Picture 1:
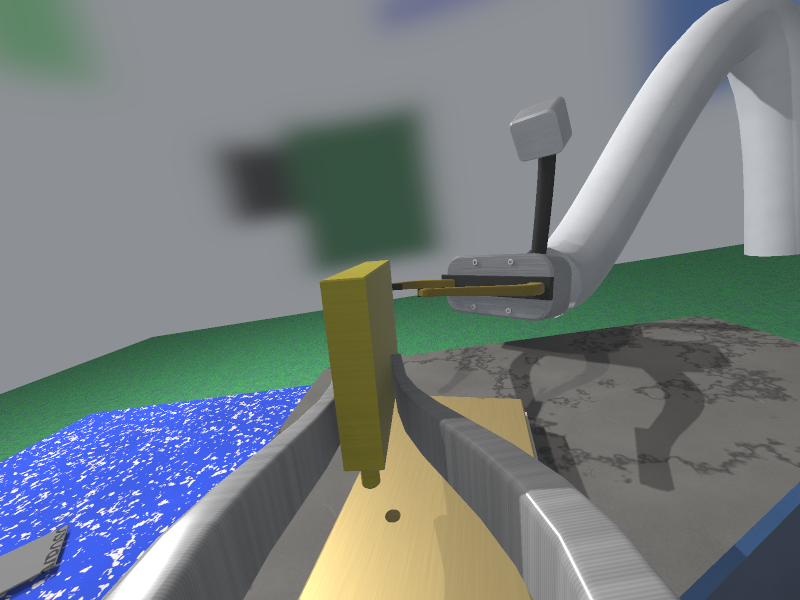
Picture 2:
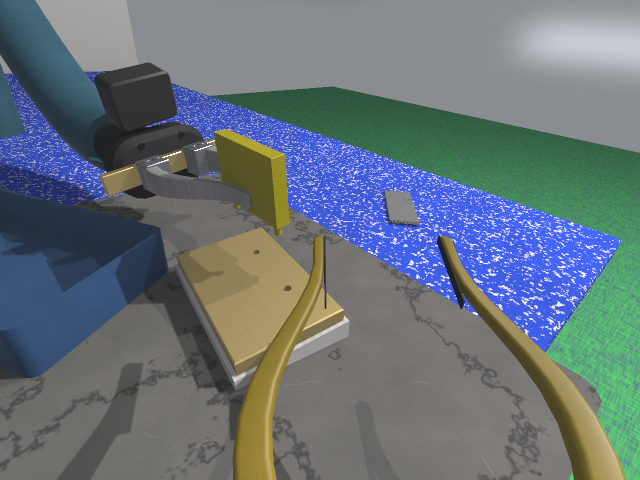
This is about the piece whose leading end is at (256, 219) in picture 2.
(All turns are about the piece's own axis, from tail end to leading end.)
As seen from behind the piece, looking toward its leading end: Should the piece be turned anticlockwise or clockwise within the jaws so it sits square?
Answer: anticlockwise
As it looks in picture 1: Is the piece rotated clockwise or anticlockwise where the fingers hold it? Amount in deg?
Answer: 8.6° clockwise
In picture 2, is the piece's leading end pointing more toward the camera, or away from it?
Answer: away
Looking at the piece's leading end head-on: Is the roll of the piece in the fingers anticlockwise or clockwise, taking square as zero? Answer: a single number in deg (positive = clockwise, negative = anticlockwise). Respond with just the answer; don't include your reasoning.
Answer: -8.6
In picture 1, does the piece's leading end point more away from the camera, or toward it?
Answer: away
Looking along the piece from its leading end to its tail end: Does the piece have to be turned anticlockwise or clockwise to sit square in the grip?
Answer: clockwise
